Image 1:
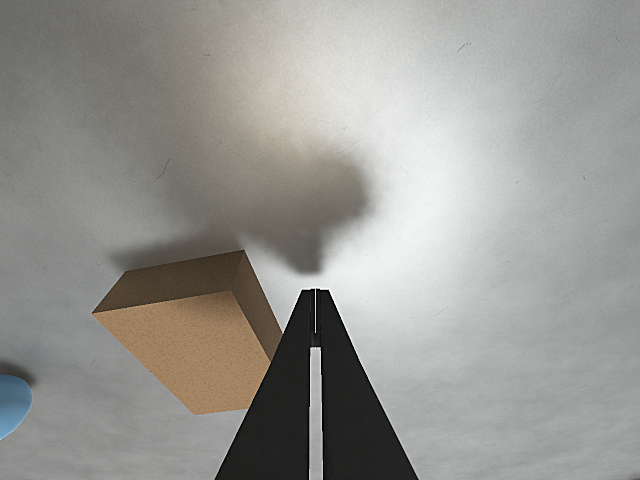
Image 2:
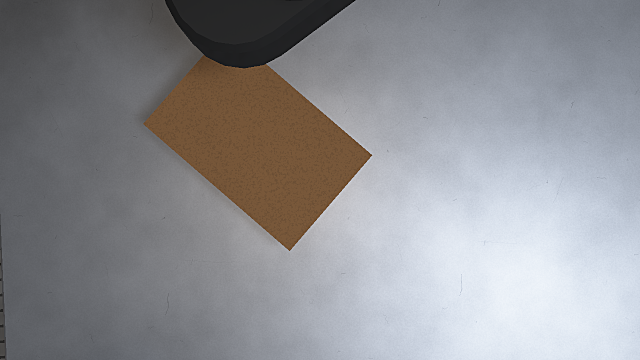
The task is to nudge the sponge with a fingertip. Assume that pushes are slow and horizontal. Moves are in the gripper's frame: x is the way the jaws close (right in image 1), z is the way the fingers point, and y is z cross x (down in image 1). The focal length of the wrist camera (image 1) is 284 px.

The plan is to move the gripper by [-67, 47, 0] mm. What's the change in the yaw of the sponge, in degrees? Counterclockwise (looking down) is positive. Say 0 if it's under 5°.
0

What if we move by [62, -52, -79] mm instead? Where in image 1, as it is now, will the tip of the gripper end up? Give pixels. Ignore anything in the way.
[602, 396]

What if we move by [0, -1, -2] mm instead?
[315, 297]

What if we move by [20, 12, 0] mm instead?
[350, 309]

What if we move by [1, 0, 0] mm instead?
[316, 295]

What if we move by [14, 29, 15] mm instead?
[337, 310]

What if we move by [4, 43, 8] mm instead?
[320, 332]

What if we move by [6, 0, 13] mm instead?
[325, 279]
